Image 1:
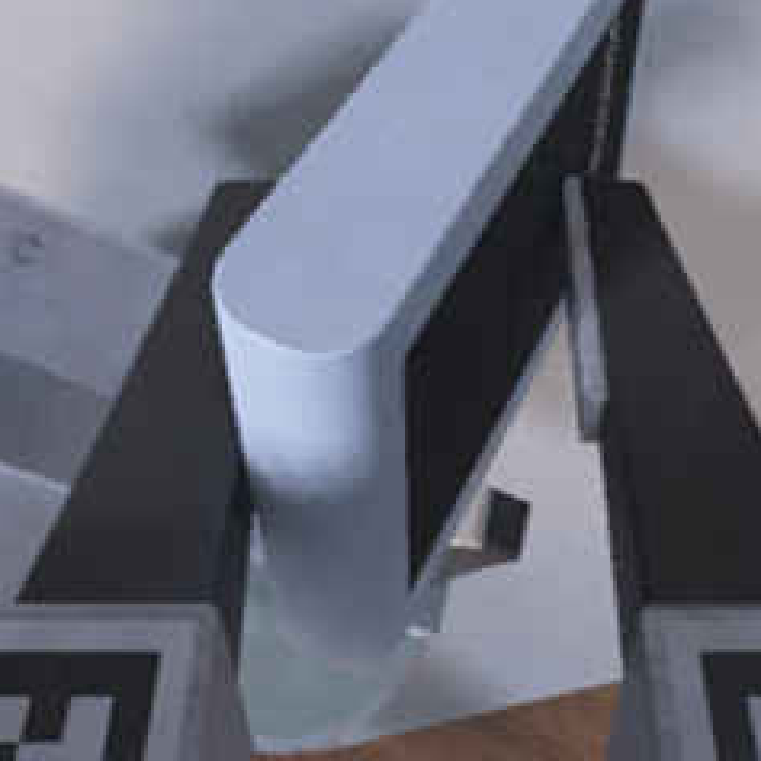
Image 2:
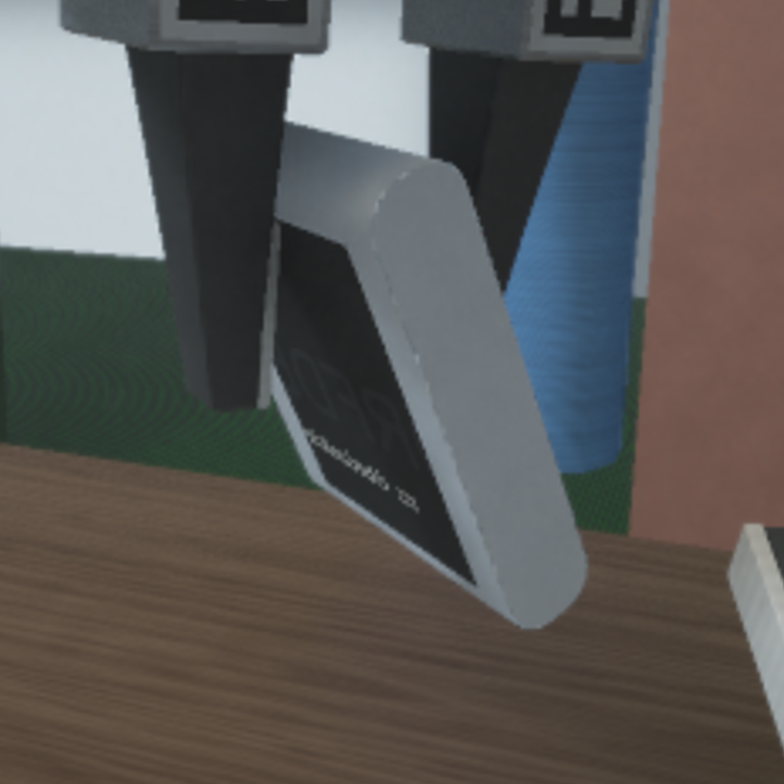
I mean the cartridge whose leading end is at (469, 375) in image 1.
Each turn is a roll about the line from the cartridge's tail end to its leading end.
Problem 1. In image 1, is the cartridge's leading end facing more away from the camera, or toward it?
away
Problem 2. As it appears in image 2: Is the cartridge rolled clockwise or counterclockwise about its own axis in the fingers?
counterclockwise
